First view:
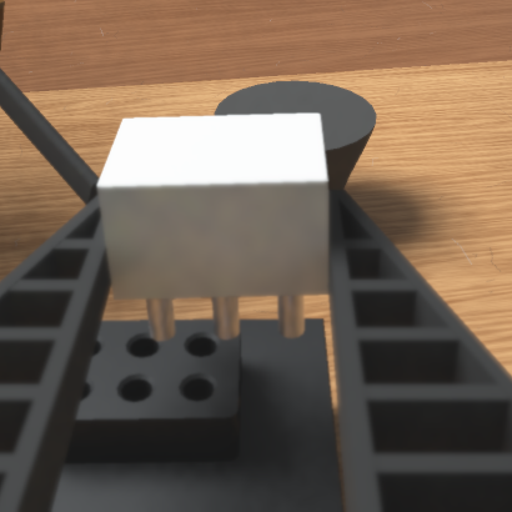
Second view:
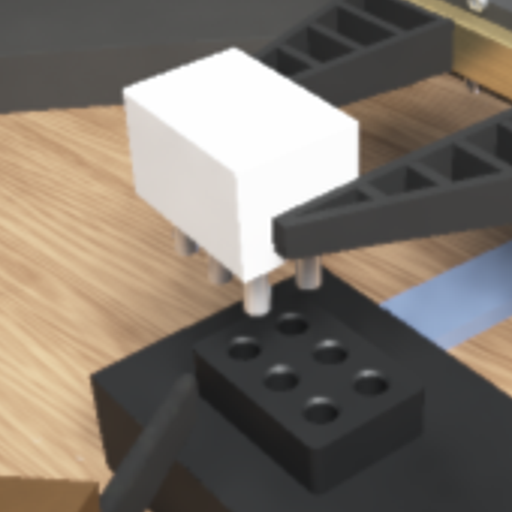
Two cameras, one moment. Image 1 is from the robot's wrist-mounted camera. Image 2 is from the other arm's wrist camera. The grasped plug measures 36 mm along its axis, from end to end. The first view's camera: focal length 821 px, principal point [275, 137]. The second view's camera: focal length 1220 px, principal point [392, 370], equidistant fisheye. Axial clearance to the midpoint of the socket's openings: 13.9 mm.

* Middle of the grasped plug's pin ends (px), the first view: [228, 310]
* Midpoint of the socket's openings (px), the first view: [140, 365]
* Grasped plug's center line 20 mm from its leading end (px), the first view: [222, 223]
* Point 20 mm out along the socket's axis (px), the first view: [132, 286]
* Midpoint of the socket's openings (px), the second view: [306, 365]
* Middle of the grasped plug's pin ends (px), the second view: [246, 265]
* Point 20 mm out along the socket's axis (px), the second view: [302, 280]
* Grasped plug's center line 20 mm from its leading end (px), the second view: [240, 178]
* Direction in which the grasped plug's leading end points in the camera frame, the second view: [-0.02, 0.75, 0.67]
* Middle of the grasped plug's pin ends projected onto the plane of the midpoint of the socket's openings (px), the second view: [250, 321]
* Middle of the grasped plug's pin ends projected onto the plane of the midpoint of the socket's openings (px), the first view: [230, 364]

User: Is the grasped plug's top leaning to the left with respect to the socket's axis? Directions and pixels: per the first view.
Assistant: Yes

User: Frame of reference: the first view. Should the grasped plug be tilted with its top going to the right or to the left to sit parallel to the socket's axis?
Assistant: Right

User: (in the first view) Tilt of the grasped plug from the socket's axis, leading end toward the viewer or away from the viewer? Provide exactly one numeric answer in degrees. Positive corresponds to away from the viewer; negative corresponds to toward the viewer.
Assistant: -1

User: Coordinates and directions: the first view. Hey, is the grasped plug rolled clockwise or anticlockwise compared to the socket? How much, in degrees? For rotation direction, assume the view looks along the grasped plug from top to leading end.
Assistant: 1° clockwise

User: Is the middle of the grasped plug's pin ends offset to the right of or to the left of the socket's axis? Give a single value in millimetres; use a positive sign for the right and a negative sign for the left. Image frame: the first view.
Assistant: 18

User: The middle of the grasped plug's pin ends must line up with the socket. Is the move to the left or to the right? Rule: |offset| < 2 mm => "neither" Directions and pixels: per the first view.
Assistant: Left

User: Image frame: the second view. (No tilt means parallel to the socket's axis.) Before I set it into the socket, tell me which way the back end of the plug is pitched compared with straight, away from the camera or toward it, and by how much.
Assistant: Toward the camera by 2°
